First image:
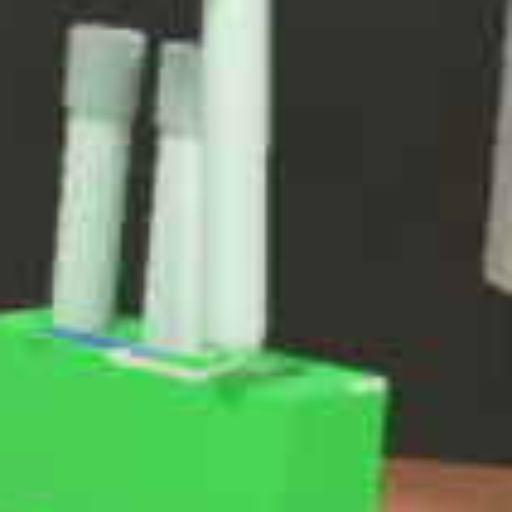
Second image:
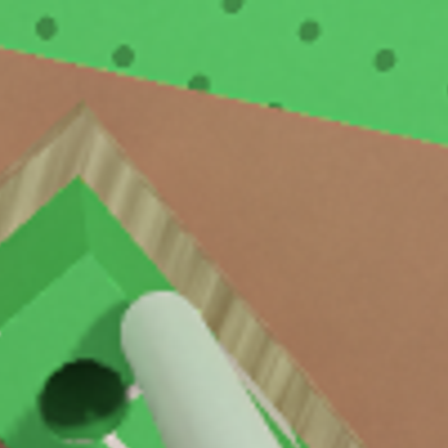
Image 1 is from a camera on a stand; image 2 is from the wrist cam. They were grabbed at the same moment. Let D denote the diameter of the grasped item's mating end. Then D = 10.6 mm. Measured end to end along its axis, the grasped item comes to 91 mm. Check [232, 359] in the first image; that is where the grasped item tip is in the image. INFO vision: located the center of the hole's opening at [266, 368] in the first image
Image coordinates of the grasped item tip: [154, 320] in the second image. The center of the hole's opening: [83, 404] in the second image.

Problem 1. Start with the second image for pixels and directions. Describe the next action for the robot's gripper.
Tilt the grasped item's rear end 5 degrees left, pivoting on its tip. Move the grasped item 11.2 mm left and 11.5 mm away from the camera. Then guide it straight in.
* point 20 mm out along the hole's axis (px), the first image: [277, 250]
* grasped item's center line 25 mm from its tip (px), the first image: [233, 207]
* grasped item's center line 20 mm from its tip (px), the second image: [181, 373]
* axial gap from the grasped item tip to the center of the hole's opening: 4.1 mm
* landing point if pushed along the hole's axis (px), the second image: [152, 311]
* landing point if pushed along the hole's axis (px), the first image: [229, 383]

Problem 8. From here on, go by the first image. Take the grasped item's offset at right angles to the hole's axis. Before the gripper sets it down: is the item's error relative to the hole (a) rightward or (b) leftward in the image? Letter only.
b

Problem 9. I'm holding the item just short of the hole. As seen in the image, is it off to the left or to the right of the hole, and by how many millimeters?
To the left, 5.7 mm

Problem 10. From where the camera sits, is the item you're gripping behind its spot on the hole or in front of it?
In front

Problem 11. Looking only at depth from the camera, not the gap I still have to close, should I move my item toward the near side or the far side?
Toward the far side.
